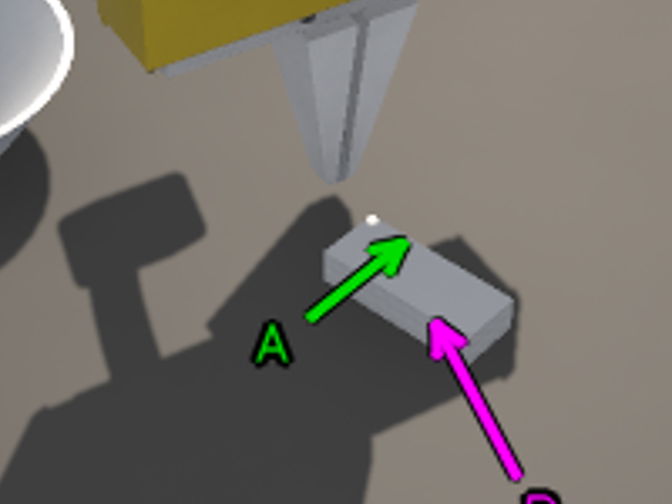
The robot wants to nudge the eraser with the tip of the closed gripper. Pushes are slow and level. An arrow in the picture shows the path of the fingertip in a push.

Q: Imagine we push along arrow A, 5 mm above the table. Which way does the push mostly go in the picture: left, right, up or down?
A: right

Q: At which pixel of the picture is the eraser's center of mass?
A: (416, 289)

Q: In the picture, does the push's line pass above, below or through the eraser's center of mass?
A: Above it

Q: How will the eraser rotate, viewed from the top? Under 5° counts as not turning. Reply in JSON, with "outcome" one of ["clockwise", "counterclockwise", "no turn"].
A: {"outcome": "clockwise"}
